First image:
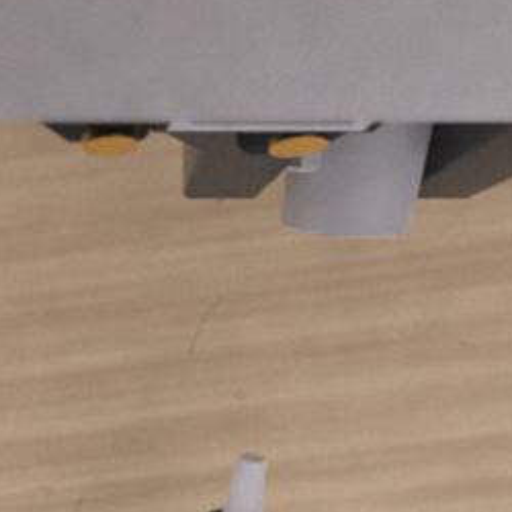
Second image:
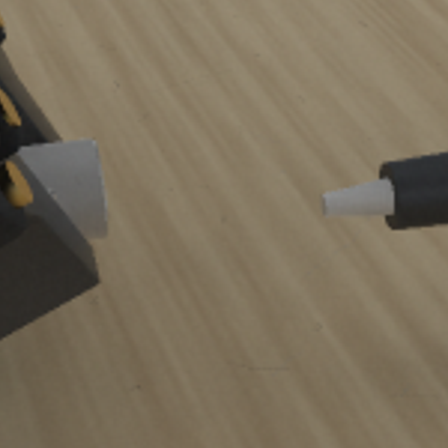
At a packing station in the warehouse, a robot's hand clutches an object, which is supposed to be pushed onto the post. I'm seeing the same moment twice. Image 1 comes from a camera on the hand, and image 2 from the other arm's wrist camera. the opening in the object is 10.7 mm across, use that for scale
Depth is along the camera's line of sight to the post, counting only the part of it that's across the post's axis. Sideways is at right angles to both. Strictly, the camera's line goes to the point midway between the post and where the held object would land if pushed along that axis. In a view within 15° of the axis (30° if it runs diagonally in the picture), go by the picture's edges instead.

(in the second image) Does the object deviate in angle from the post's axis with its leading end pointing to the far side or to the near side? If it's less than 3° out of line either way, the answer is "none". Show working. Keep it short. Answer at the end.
If it were straight, the object would be seen about 87° from end-on
It's seen about 87° from end-on
Its tail end leans 87 - 87 = 0°
Answer: none
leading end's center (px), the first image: (342, 227)
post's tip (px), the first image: (252, 457)
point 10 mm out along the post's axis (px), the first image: (265, 377)
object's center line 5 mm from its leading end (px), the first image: (352, 176)
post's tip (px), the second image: (323, 205)
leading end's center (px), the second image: (102, 188)
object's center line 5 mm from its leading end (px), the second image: (61, 193)
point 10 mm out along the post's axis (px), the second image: (248, 216)
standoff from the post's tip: 27.8 mm
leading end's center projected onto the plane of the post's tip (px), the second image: (316, 159)
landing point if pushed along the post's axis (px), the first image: (296, 474)

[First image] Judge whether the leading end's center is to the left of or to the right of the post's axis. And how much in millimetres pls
right, 5.2 mm

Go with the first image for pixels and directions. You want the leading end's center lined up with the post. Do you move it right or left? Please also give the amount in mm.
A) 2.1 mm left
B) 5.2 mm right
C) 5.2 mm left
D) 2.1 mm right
C
